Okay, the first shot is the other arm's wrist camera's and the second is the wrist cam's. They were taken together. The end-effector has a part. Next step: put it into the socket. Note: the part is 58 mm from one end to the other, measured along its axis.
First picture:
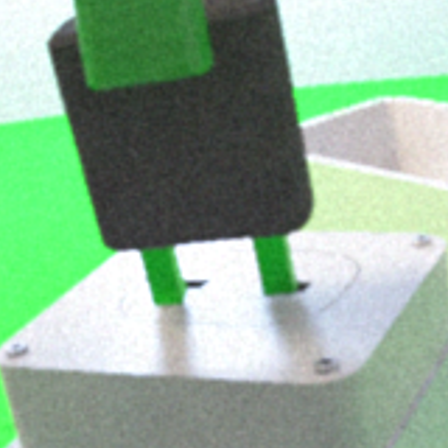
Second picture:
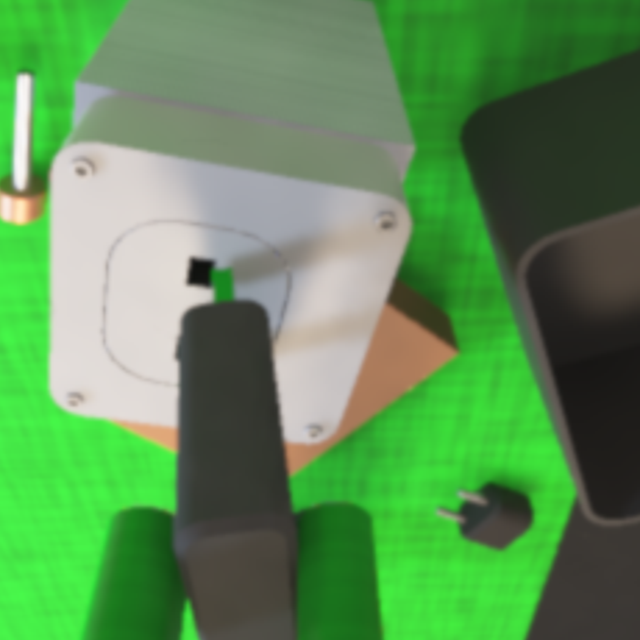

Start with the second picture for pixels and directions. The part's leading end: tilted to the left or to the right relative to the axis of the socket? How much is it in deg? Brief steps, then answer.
Leading end at (228, 318)
50 mm back along its center line: (241, 549)
If it were straight, that would be at (200, 548)
The difference has a component of 40.9 px to the right
At about 6.67 px/mm, that's 40.9 / 6.67 = 6.1 mm
Its tail end leans asin(6.1 / 50) = 7° that way, so its leading end points to the left
Answer: 7° left
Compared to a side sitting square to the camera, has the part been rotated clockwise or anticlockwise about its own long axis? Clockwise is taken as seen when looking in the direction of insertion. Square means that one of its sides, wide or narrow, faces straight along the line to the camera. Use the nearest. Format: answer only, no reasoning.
Anticlockwise
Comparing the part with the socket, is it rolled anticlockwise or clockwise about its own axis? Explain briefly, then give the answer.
Across its leading end, its midline runs from (218, 319) to (237, 317)
Matched to the socket, that would run from (218, 318) to (237, 319)
So it's rolled about 14° anticlockwise
Answer: Anticlockwise
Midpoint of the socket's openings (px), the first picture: (239, 284)
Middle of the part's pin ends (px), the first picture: (225, 296)
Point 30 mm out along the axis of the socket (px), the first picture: (214, 140)
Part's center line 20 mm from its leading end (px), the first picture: (203, 204)
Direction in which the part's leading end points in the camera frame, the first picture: [0.16, 0.78, 0.61]
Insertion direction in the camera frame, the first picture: [0.13, 0.85, 0.51]
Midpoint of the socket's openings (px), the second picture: (194, 313)
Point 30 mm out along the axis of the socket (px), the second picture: (172, 431)
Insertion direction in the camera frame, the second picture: [-0.01, -0.57, 0.82]
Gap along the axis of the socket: 0.6 mm
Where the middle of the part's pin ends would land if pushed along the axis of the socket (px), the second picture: (228, 316)
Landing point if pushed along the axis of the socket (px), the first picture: (225, 299)
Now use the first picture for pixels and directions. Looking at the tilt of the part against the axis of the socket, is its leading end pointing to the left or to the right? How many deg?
3° right
